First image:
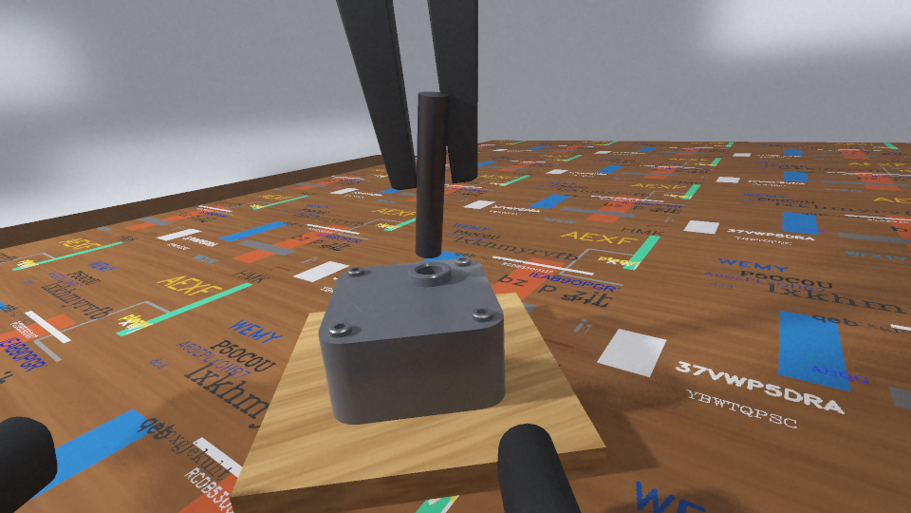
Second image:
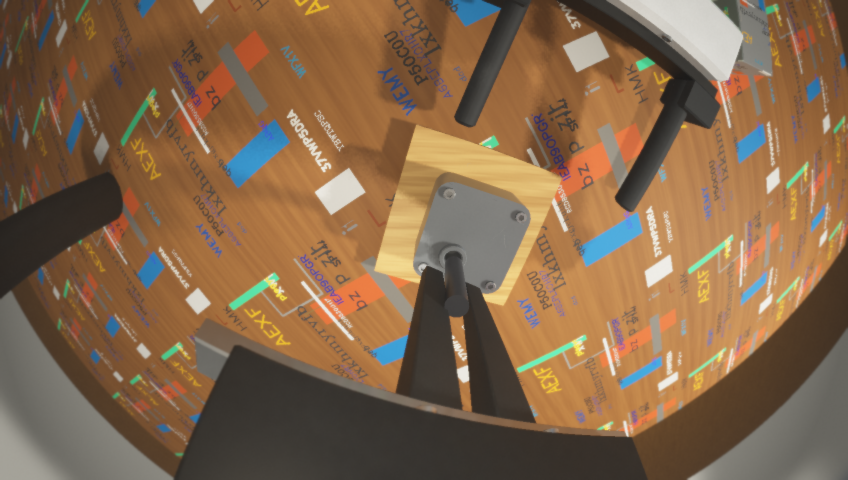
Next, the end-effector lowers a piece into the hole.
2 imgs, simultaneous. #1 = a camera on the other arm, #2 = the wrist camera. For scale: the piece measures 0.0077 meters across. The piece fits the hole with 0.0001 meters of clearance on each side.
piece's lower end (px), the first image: [428, 252]
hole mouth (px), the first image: [429, 268]
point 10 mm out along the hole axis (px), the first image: [427, 236]
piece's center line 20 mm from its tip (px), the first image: [430, 187]
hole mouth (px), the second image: [452, 259]
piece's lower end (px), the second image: [453, 264]
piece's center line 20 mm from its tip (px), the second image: [454, 280]
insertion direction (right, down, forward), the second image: [0.02, -0.40, 0.92]
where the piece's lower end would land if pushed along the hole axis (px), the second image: [452, 259]
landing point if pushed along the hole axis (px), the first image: [429, 268]
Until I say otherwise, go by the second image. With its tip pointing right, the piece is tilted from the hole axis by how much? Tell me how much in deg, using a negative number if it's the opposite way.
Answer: 1
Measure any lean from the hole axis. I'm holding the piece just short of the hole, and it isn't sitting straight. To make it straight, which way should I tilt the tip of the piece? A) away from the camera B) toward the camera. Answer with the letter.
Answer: B
